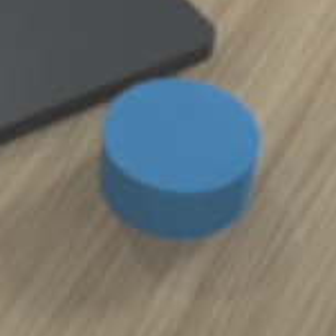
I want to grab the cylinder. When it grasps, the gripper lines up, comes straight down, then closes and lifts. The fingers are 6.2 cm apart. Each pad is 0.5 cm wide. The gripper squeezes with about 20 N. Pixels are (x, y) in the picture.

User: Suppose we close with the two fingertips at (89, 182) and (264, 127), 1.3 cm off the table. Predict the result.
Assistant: It's held firmly, and lifts cleanly.
